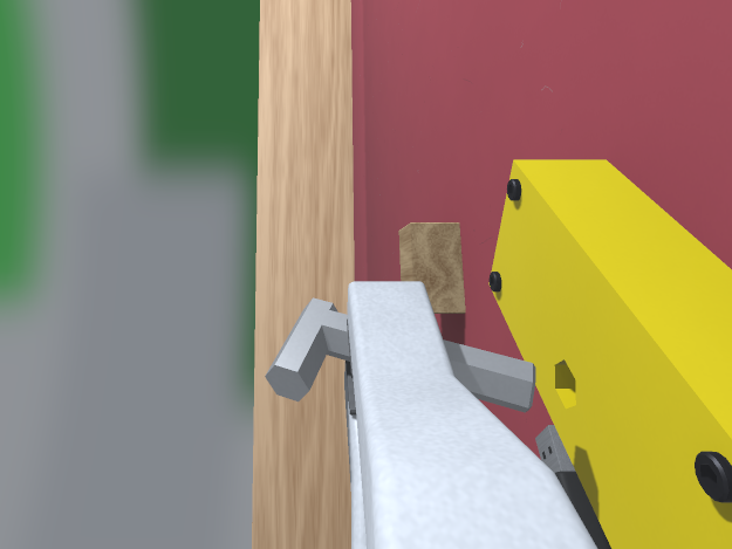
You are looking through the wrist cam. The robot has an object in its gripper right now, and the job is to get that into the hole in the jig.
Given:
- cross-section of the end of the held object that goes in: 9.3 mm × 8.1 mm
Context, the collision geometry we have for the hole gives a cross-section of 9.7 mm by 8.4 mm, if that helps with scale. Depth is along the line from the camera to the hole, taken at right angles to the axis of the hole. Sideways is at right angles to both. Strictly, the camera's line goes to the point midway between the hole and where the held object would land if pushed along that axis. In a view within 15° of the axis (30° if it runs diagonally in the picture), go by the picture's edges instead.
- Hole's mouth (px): [565, 384]
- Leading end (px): [532, 388]
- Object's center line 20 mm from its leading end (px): [424, 359]
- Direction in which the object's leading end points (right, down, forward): [0.93, 0.15, -0.33]
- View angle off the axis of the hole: 66 degrees
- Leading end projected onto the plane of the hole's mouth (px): [584, 388]

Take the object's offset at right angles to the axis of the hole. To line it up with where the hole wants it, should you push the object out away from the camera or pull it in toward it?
Push out

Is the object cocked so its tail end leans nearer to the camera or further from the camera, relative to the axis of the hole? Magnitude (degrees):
15 degrees further

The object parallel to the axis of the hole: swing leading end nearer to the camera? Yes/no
No

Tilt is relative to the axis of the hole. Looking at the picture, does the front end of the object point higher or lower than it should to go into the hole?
lower
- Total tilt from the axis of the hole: 22 degrees
